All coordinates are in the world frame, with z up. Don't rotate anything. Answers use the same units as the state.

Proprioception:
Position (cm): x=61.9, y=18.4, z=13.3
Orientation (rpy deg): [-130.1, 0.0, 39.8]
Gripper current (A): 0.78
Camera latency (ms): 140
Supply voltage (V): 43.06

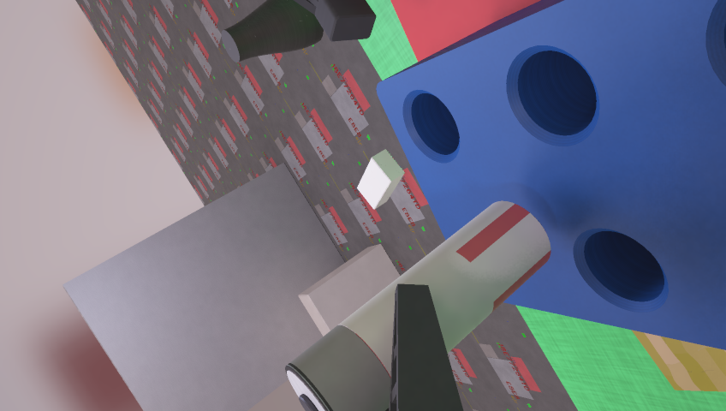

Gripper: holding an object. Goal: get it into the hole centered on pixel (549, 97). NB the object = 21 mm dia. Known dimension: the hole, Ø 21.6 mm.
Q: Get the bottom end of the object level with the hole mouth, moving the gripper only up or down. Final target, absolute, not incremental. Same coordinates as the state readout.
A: x=61.9, y=18.4, z=12.2
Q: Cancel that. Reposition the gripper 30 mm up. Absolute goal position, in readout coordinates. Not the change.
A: x=61.9, y=18.4, z=16.3
